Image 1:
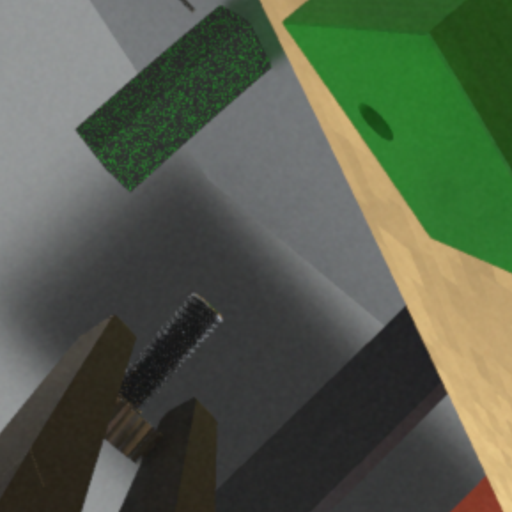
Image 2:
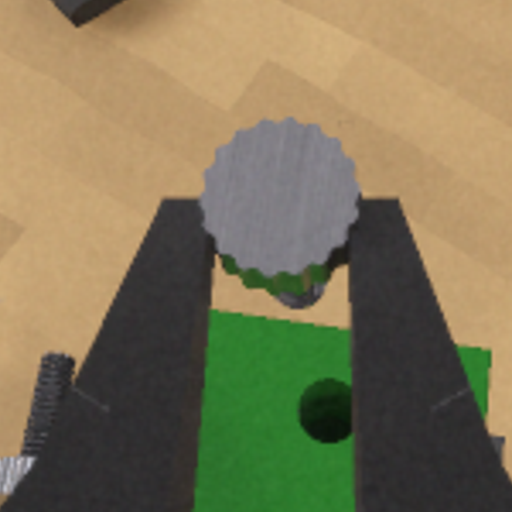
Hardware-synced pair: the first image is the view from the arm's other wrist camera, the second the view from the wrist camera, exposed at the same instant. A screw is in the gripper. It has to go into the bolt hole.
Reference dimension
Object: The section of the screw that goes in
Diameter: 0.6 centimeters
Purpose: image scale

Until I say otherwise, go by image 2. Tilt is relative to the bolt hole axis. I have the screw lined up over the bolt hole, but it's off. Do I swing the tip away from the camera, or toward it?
Toward the camera.
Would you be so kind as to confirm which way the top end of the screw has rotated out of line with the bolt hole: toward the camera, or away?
Toward
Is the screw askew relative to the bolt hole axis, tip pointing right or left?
right
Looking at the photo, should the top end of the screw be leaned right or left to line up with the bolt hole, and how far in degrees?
Right, 4°
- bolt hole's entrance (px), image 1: (375, 122)
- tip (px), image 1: (208, 306)
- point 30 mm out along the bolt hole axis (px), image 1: (224, 260)
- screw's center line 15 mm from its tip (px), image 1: (137, 386)
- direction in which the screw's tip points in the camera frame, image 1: [0.63, -0.74, 0.23]
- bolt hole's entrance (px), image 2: (329, 410)
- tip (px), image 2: (298, 280)
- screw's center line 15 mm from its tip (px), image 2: (287, 227)
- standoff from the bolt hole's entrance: 36.0 mm
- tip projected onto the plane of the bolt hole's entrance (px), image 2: (301, 411)
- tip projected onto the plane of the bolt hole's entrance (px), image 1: (388, 138)
